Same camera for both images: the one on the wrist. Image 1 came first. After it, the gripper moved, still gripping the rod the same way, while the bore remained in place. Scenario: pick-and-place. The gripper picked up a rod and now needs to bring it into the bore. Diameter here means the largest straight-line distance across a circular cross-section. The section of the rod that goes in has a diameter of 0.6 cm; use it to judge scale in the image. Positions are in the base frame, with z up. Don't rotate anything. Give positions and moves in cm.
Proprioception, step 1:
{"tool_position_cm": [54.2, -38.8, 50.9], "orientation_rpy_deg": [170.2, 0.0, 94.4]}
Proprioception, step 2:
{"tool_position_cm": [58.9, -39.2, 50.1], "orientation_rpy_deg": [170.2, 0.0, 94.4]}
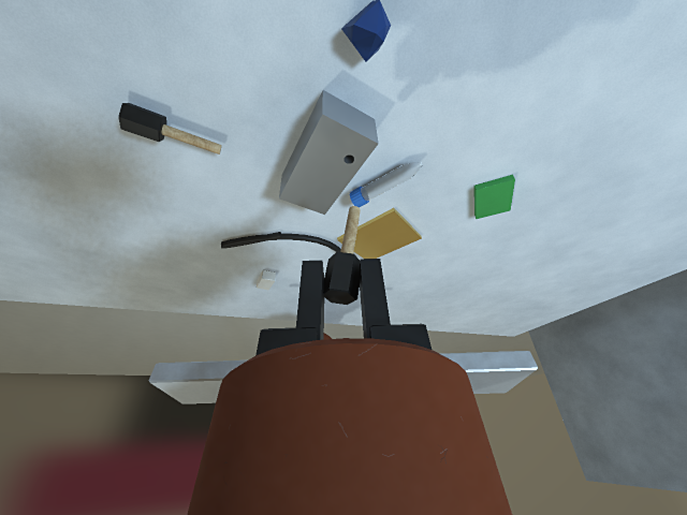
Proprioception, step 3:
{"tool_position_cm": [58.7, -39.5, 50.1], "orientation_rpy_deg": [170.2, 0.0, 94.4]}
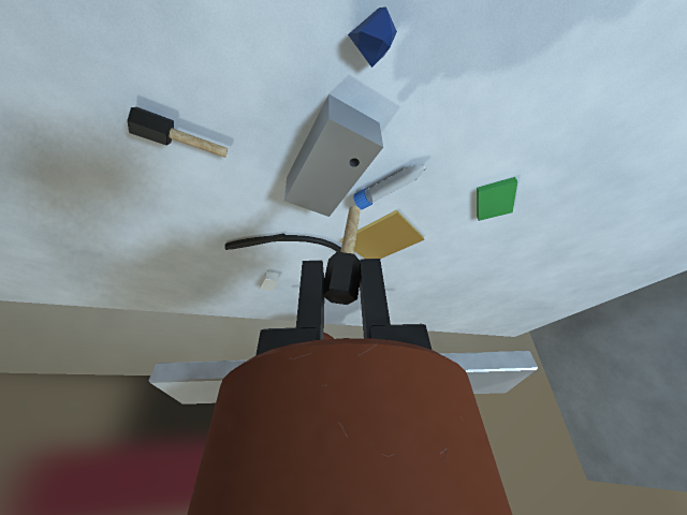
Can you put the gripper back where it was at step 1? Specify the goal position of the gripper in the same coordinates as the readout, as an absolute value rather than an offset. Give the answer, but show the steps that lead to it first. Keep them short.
Now at [58.7, -39.5, 50.1]
Move by [-4.5, 0.7, 0.8]
x: 58.7 - 4.5 = 54.2
y: -39.5 + 0.7 = -38.8
z: 50.1 + 0.8 = 50.9
=> [54.2, -38.8, 50.9]
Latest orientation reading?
[170.2, 0.0, 94.4]
